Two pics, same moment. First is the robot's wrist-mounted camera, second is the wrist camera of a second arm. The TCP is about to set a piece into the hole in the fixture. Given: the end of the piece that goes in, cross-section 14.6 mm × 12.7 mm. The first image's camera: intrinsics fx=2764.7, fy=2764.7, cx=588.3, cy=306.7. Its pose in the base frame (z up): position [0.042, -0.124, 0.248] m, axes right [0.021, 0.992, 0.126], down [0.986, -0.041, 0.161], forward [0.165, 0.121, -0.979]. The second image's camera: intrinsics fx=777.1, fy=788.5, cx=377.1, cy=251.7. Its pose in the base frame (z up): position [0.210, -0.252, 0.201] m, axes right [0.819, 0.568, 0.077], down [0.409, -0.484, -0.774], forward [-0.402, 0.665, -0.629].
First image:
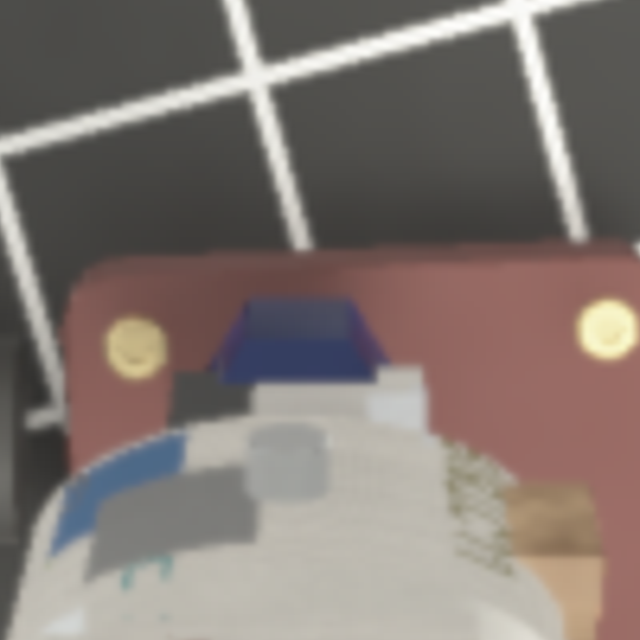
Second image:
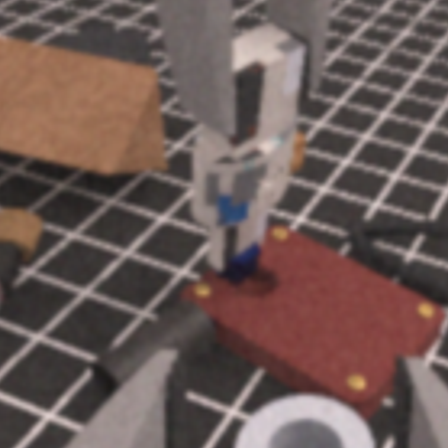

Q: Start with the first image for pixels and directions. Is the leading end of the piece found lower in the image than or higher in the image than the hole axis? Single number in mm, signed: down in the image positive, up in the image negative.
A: -6.2

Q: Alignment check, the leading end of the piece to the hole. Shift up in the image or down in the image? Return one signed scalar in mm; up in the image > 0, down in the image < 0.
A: -6.2

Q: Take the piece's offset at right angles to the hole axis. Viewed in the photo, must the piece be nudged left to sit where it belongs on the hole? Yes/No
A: No

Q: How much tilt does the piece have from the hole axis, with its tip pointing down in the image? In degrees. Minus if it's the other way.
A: -11

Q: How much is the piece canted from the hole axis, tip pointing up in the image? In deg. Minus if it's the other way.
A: +11

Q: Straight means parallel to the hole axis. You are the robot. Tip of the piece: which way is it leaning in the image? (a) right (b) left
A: a

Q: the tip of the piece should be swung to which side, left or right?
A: left
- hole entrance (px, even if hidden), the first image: (325, 444)
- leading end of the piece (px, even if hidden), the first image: (300, 373)
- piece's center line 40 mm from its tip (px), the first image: (290, 610)
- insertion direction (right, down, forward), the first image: [-0.13, -0.16, 0.98]
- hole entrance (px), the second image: (254, 280)
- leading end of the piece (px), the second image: (234, 266)
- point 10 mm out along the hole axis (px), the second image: (253, 254)
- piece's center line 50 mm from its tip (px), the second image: (247, 138)
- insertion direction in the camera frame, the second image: [-0.08, 0.77, 0.63]
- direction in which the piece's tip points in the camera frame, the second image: [-0.20, 0.66, 0.72]
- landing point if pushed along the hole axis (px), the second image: (234, 274)
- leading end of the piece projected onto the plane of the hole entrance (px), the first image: (299, 364)

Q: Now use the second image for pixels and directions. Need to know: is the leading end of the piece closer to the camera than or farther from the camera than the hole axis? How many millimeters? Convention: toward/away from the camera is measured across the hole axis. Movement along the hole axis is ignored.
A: farther, 3.1 mm
